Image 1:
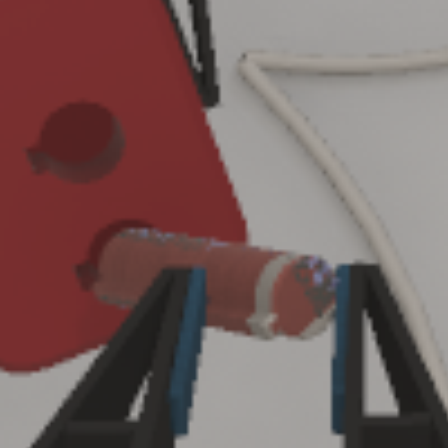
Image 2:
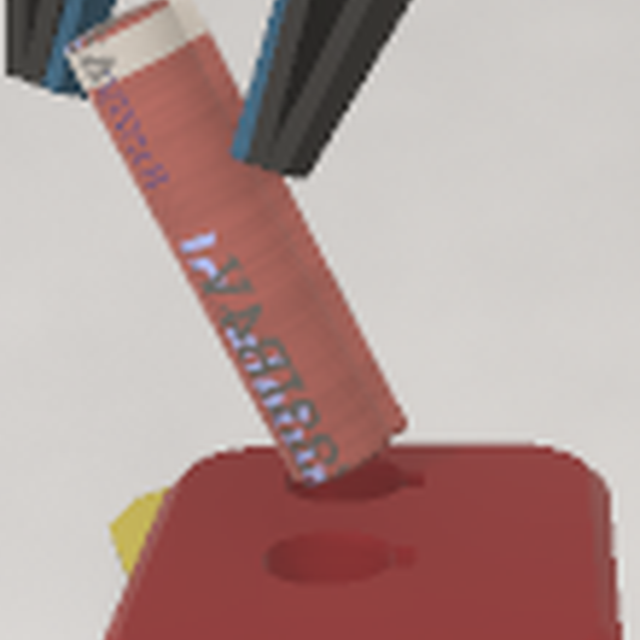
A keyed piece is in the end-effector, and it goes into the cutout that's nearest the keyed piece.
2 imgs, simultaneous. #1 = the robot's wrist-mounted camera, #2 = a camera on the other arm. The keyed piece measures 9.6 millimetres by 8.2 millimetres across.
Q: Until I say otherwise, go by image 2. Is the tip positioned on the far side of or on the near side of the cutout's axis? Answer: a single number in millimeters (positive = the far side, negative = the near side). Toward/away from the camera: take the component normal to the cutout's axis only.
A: +0.2
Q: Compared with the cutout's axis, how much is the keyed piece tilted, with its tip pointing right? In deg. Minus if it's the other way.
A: +24
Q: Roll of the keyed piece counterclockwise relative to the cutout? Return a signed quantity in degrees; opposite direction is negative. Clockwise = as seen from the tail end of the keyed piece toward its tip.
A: +10
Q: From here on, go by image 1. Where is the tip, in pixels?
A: x=130, y=264
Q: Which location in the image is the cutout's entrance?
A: x=128, y=259
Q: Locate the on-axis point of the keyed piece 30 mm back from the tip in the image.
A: x=278, y=292
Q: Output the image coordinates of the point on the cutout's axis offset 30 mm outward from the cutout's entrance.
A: x=164, y=341
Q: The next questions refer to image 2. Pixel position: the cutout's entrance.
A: x=345, y=479
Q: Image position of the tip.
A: x=345, y=458
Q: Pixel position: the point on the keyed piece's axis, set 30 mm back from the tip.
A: x=151, y=90
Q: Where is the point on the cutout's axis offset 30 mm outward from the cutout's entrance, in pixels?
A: x=324, y=77
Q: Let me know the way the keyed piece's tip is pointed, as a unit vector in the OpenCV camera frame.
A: [0.39, 0.83, 0.40]
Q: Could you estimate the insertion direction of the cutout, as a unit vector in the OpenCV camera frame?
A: [-0.01, 0.91, 0.42]
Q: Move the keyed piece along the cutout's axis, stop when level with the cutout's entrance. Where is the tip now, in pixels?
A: x=346, y=479
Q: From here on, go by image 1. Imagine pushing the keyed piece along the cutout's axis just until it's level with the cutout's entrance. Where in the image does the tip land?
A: x=128, y=260
